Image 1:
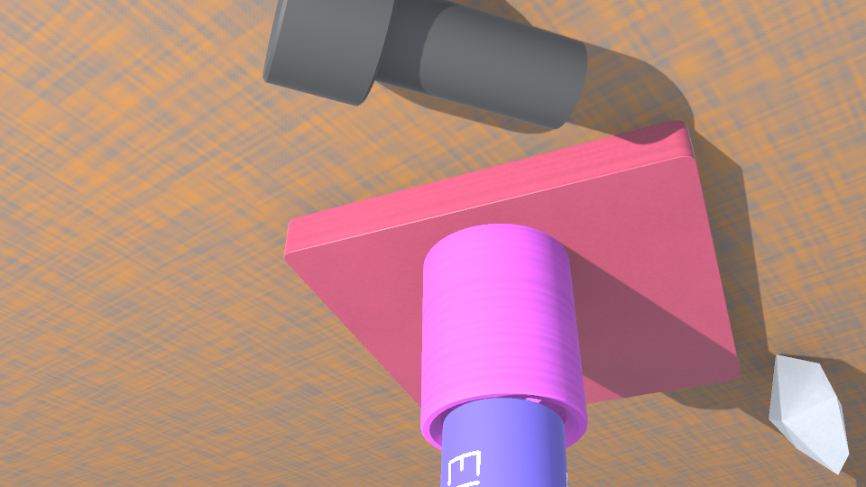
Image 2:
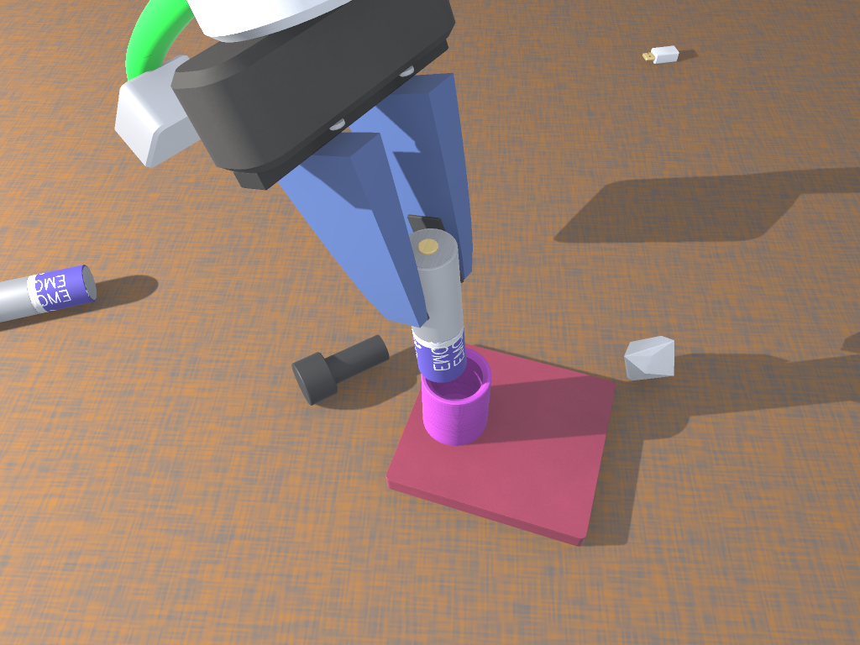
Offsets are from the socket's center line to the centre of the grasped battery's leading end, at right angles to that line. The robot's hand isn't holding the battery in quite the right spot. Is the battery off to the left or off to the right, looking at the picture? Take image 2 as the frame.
It's off to the left.

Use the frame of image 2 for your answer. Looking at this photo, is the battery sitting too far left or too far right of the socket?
It's sitting too far left.

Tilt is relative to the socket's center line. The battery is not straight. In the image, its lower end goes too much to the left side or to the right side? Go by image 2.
right

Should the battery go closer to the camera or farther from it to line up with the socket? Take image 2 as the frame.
Closer
